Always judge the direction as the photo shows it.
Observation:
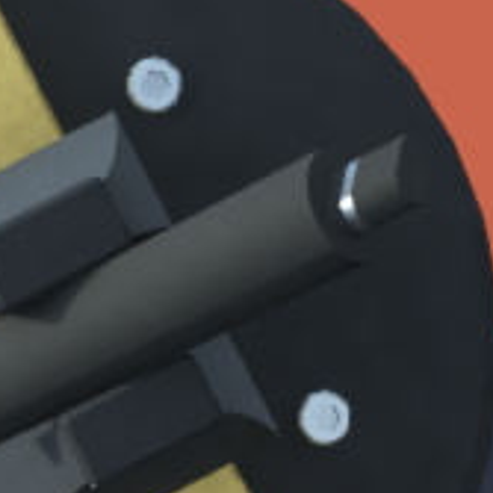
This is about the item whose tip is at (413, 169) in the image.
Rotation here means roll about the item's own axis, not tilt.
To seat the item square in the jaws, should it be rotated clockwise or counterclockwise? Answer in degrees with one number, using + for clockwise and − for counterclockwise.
32
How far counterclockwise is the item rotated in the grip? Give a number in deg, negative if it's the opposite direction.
32
